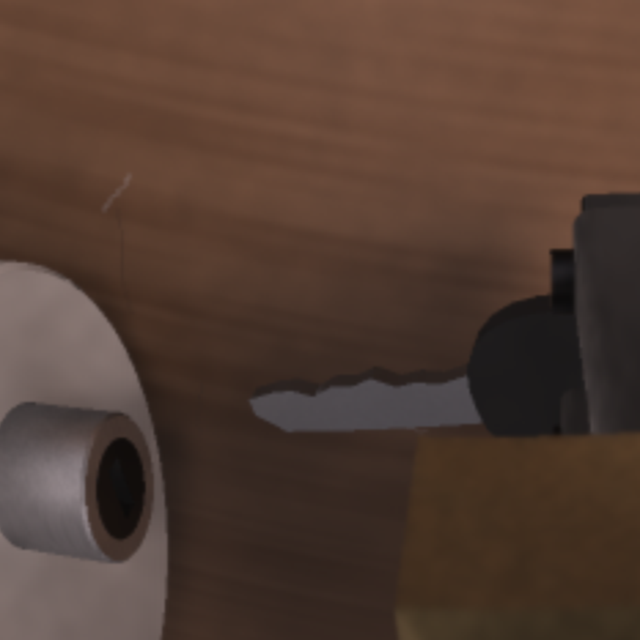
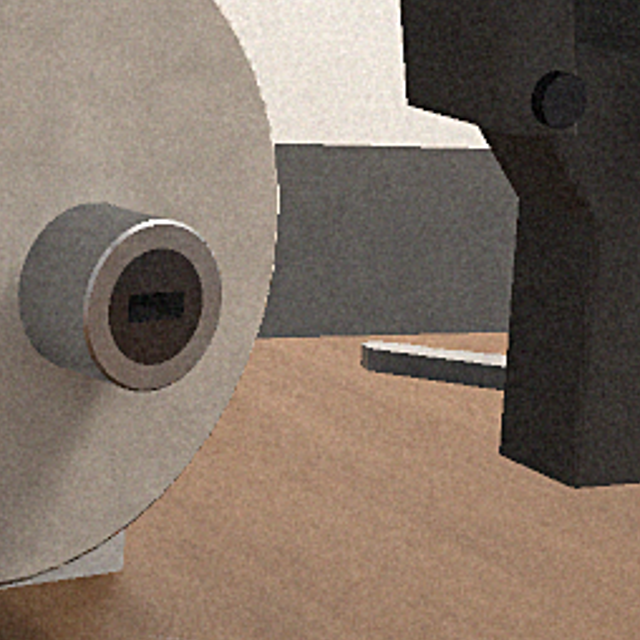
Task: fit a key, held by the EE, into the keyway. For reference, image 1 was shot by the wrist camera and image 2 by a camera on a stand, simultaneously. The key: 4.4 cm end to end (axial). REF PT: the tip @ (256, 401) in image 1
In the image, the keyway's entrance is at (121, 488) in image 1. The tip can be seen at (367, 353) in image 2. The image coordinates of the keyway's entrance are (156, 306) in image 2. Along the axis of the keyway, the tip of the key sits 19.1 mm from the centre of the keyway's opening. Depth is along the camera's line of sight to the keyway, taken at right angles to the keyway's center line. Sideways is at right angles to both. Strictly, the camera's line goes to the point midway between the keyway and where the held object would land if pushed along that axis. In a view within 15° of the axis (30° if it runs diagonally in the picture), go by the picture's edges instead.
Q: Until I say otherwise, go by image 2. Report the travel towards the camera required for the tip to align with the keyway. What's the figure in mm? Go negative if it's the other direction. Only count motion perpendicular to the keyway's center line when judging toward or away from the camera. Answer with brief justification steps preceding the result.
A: Image 2: tip at (367, 353), keyway at (156, 306)
Image 1: tip at (256, 401), keyway at (121, 488)
Let g be the gap along the axis, d the offset away from image 2's camera, and s the offset downward in image 2
s ≈ -1.6 mm
In image 2 it looks 22.5 mm out along the axis: 0.64 g + 0.77 d = 22.5
In image 1 it looks 13.9 mm out along the axis: 0.9 g - 0.19 d + 0.39 s = 13.9
Solving: g = 19.0 mm, d = 13.4 mm
Answer: 13.4
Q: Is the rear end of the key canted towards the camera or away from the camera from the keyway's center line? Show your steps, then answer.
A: If it were straight, the key would be seen about 45° from end-on
It's seen about 50° from end-on
Its rear end leans 50 - 45 = 5° away from the camera, so its tip points towards the camera
Answer: Away
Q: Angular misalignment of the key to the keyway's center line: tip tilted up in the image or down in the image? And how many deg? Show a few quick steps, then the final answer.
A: Tip at (367, 353)
10 mm back along its center line: (444, 364)
If it were straight, that would be at (435, 373)
The difference has a component of 11.2 px up in the image
At about 9.88 px/mm, that's 11.2 / 9.88 = 1.1 mm
Its rear end leans asin(1.1 / 10) = 6° that way, so its tip points down in the image
Answer: Down, 6°
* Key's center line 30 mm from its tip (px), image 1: (527, 386)
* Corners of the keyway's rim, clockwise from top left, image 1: (117, 457), (134, 503), (125, 519), (107, 472)
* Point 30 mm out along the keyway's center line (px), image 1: (373, 505)
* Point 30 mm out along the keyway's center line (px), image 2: (344, 363)
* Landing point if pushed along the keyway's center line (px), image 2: (249, 319)
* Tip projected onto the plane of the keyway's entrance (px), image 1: (97, 390)
